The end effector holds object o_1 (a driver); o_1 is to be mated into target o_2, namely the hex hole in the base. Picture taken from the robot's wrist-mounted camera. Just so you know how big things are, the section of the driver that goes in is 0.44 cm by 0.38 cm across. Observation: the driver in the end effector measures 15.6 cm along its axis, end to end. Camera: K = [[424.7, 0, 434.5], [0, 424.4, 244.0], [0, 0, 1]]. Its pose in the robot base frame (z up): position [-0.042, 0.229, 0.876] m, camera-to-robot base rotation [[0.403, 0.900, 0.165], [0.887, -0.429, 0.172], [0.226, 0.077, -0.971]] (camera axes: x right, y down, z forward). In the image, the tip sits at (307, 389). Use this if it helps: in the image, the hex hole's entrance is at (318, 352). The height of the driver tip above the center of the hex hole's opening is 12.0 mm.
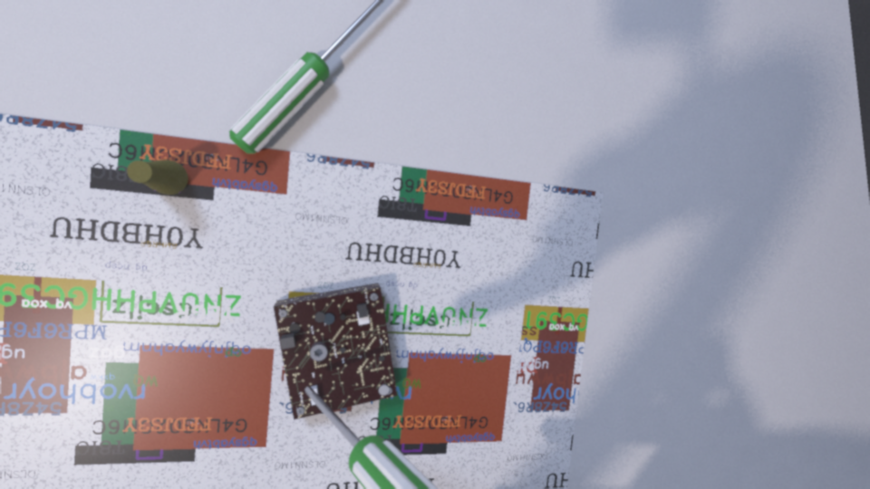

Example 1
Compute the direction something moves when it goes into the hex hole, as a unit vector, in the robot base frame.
[0.00, 0.00, -1.00]
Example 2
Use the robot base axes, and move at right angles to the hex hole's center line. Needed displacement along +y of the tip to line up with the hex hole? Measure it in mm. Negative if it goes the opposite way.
13.4
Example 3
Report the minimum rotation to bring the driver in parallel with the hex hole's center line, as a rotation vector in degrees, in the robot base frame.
[19, -10, 0]
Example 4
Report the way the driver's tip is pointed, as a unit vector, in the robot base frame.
[-0.18, -0.33, -0.93]
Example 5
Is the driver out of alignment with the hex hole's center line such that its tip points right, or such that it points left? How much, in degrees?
22° left
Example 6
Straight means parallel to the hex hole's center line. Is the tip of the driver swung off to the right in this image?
No.
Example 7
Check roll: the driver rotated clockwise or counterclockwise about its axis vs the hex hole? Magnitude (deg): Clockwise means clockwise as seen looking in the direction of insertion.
Unclear from this view: probably between 7° clockwise and 29° counterclockwise. I'd look again from closer, or from another side.
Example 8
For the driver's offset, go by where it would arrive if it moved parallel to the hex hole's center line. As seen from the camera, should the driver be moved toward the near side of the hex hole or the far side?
near
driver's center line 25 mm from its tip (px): (322, 405)
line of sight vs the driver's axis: 30°
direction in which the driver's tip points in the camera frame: [-0.57, -0.09, 0.81]
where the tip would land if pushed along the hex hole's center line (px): (309, 381)
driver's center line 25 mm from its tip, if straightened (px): (305, 407)
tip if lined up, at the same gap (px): (317, 359)
